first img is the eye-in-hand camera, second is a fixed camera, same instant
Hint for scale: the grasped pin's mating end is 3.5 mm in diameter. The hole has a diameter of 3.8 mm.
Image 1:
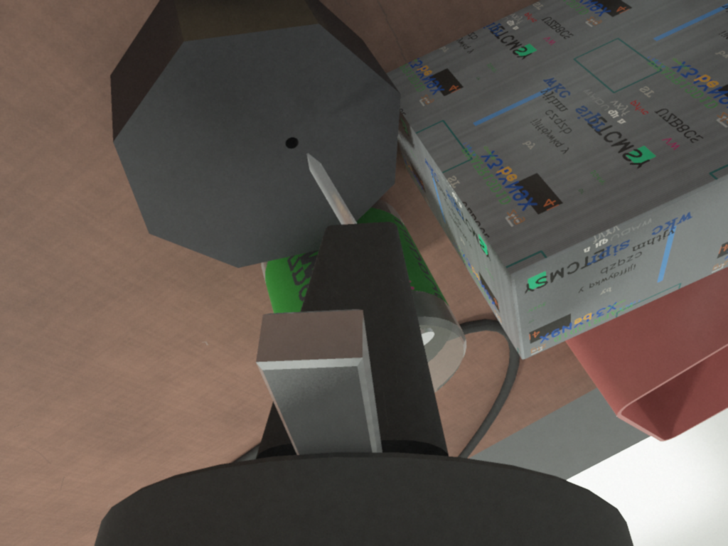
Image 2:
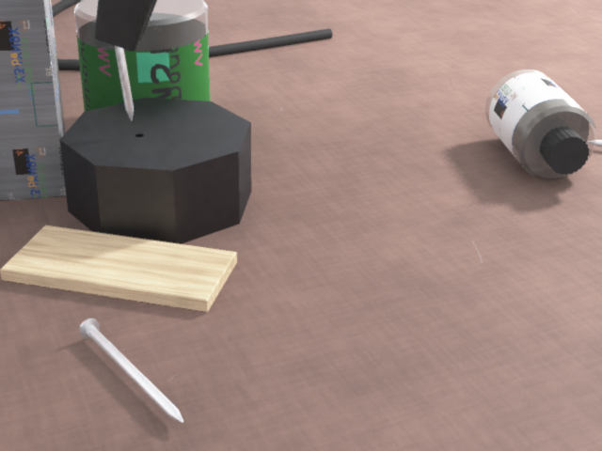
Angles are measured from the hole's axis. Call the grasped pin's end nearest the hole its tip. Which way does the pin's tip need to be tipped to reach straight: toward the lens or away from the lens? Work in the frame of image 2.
Away from the lens, by 12°.

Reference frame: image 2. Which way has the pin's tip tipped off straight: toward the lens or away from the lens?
Toward the lens, by 12°.
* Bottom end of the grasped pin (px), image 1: (307, 154)
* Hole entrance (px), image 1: (292, 143)
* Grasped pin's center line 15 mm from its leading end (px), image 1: (330, 192)
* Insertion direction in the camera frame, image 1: [-0.31, -0.71, 0.63]
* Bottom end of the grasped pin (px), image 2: (131, 120)
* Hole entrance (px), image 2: (139, 135)
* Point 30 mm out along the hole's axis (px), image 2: (134, 68)
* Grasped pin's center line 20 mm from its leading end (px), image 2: (123, 73)
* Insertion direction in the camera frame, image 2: [-0.02, 0.88, 0.48]
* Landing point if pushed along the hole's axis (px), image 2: (132, 135)
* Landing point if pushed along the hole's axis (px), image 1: (301, 140)

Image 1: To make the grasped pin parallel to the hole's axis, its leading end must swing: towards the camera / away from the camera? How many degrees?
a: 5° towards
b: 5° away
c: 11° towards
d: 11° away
d

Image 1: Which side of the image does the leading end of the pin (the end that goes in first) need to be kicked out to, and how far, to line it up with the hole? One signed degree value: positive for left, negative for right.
-6°

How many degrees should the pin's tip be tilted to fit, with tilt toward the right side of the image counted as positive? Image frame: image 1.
6°
